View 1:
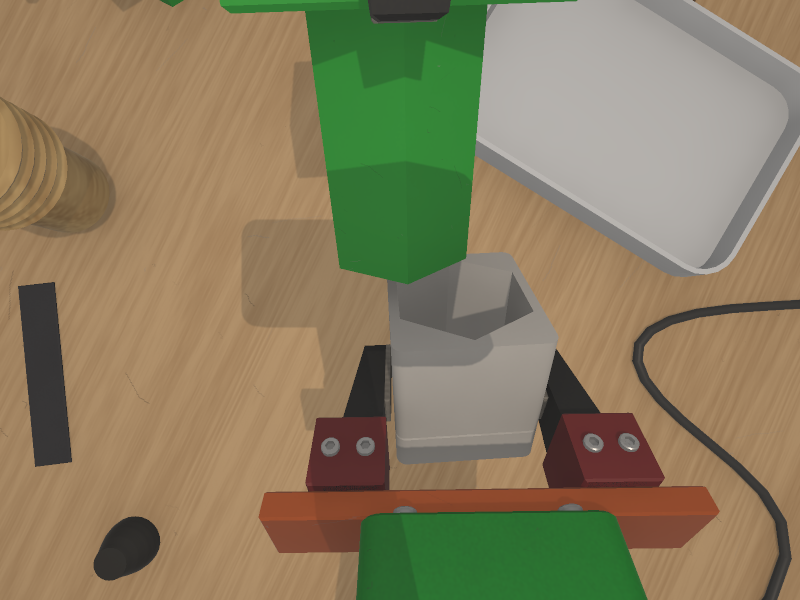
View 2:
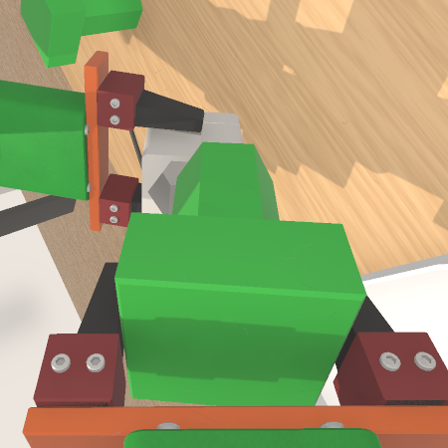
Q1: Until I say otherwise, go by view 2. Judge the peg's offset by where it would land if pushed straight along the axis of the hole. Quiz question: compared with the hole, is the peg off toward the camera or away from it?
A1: Toward it
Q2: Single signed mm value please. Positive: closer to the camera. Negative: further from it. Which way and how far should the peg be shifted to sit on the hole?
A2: -14.1
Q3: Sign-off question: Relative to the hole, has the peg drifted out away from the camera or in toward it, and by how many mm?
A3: In toward the camera, 14.1 mm
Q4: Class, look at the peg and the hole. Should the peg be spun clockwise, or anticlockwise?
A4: clockwise
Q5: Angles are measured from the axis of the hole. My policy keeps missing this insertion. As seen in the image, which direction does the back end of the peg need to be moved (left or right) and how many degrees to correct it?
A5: Right, 3.0 degrees
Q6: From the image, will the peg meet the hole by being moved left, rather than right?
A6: Yes
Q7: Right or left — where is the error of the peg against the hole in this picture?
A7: Right
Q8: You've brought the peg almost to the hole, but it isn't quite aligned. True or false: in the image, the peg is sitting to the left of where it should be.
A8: False
